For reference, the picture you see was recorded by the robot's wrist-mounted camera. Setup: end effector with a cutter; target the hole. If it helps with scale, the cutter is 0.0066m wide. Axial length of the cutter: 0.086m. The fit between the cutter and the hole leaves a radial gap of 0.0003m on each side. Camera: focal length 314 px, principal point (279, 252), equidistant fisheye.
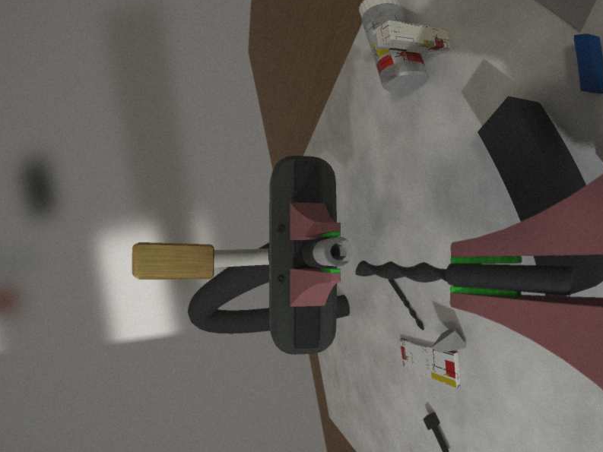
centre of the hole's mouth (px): (338, 251)
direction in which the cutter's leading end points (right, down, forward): [-0.37, 0.00, 0.93]

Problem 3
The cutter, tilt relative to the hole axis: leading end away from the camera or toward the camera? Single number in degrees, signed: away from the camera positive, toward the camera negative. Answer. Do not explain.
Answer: -16
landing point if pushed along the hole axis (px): (358, 268)
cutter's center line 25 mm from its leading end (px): (401, 270)

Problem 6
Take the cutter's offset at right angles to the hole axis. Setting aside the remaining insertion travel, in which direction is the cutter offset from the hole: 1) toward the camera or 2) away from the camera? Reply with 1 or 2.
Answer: 2

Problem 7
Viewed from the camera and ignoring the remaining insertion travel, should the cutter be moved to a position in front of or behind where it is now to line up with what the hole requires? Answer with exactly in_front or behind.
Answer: in_front
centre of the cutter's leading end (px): (359, 268)

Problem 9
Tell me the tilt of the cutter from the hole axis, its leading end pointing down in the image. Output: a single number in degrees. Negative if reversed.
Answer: -1
